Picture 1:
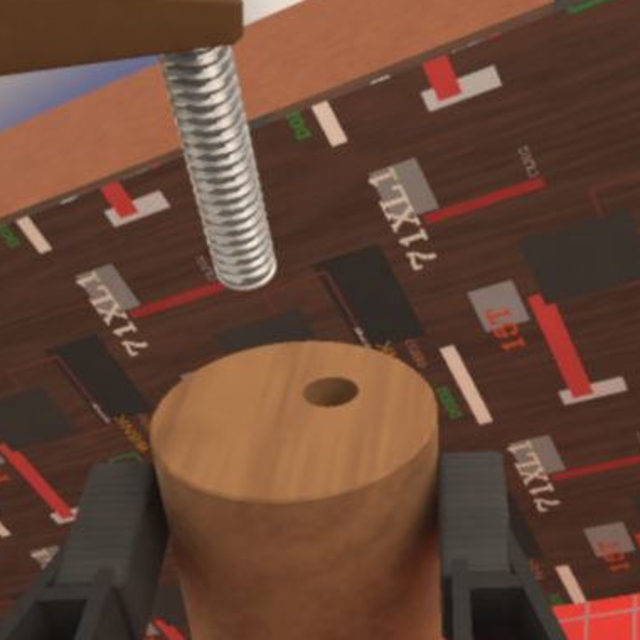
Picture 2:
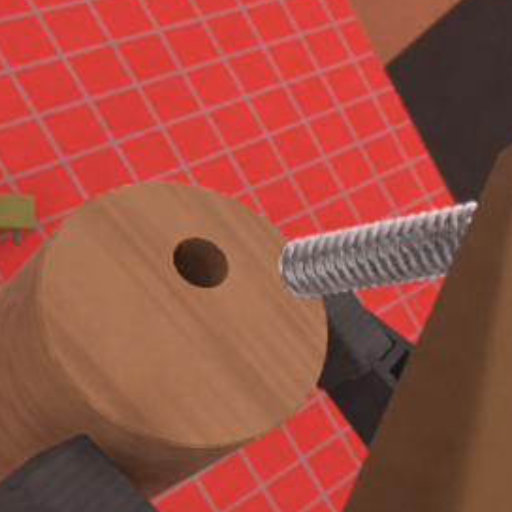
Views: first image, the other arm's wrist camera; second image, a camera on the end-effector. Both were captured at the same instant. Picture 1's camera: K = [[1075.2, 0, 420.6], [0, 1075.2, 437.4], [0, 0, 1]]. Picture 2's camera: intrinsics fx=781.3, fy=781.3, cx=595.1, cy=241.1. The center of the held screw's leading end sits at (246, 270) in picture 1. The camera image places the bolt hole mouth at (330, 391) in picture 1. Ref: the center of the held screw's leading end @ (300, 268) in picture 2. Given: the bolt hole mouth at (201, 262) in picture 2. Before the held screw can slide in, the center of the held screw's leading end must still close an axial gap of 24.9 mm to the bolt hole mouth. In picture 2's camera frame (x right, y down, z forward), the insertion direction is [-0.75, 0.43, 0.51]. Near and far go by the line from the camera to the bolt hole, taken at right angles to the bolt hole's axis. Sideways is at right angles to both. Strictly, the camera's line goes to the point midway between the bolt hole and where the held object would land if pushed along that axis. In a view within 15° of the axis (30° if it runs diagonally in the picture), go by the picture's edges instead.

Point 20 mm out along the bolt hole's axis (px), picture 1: (319, 272)
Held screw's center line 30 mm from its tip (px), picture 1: (200, 74)
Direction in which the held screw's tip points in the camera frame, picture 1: [0.04, 0.59, 0.81]
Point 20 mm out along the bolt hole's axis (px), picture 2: (272, 202)
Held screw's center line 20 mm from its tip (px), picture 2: (425, 246)
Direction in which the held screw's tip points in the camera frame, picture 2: [-0.90, 0.15, 0.41]
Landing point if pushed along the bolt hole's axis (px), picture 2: (204, 339)
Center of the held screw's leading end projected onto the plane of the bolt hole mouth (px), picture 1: (267, 426)
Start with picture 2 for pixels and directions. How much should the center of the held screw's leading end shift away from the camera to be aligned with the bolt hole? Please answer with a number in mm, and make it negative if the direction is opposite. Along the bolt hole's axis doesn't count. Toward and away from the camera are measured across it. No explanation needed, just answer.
+8.6
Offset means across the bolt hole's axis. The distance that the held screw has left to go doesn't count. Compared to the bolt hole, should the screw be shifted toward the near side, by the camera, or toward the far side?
Toward the far side, 8.6 mm.
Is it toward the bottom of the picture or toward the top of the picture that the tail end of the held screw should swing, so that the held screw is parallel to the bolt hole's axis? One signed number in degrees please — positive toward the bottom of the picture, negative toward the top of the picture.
-19.0
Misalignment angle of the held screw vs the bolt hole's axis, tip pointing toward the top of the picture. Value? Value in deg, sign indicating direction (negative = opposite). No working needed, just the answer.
+19.0
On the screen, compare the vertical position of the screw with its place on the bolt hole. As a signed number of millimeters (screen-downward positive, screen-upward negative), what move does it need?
-8.9 mm
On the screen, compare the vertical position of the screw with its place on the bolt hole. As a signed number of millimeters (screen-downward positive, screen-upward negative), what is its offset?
+8.9 mm
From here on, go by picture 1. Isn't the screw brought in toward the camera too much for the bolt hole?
Yes
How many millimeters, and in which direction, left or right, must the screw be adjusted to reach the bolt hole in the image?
9.8 mm, right
